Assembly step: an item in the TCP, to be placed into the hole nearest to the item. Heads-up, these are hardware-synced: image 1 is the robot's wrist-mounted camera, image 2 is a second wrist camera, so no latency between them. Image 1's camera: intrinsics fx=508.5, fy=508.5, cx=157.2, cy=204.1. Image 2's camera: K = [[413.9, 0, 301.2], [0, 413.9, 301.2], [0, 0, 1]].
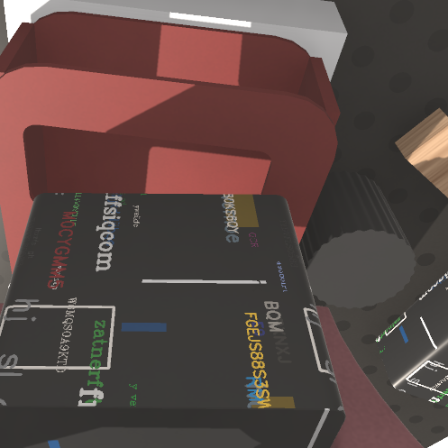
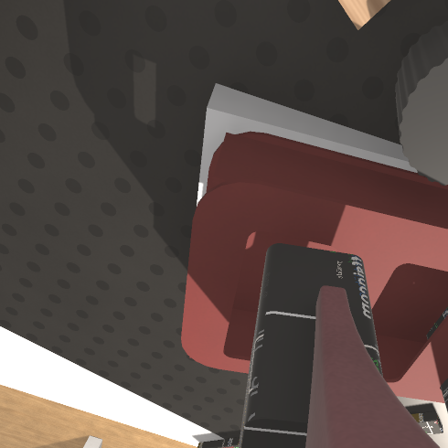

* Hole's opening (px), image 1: [144, 180]
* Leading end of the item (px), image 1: [160, 233]
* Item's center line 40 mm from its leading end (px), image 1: [158, 393]
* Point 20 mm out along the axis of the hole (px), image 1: [135, 241]
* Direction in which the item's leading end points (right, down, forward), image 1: [0.01, -0.67, 0.75]
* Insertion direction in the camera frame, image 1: [0.08, -0.68, 0.73]
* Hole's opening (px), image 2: [274, 309]
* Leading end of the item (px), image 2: [298, 328]
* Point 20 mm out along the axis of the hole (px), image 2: [270, 361]
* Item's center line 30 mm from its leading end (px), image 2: [296, 418]
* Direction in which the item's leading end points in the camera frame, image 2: [0.01, -0.67, 0.75]
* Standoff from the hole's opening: 10.4 mm
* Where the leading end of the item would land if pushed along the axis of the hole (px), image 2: [298, 302]
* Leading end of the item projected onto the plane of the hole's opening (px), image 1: [163, 203]
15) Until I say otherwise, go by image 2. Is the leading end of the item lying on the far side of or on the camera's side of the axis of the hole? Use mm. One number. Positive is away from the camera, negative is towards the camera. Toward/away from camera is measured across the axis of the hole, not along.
-3.7
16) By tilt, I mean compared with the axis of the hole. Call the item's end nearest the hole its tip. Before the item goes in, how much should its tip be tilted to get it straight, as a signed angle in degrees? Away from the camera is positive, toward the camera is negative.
-4°
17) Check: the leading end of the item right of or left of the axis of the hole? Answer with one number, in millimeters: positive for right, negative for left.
7.5
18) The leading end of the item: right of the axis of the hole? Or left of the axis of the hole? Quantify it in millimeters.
Right, 7.5 mm
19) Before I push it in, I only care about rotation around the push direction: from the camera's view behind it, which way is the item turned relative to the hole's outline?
Counterclockwise
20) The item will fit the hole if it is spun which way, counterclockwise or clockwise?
clockwise
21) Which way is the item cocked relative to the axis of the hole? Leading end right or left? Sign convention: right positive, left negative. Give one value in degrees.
1
